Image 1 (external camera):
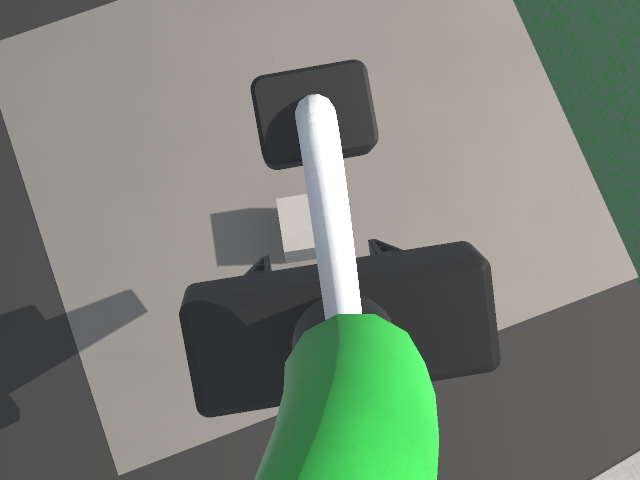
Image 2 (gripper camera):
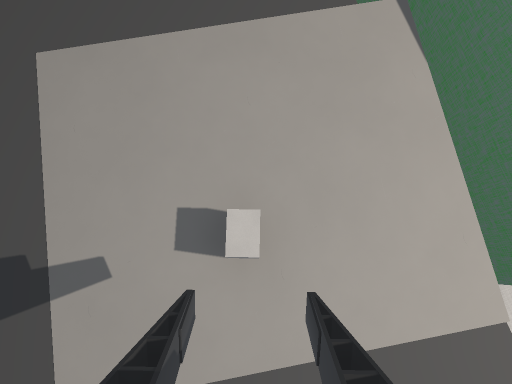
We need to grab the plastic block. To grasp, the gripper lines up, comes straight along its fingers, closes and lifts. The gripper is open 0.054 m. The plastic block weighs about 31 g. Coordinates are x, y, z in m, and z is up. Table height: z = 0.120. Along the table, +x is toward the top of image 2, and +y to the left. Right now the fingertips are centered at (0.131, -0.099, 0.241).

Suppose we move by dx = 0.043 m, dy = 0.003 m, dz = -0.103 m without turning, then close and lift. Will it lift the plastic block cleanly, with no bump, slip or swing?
Yes

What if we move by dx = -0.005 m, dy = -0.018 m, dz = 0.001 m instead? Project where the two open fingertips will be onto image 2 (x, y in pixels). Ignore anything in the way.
(231, 314) and (343, 316)

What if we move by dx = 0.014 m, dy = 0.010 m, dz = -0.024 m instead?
(185, 274) and (281, 276)
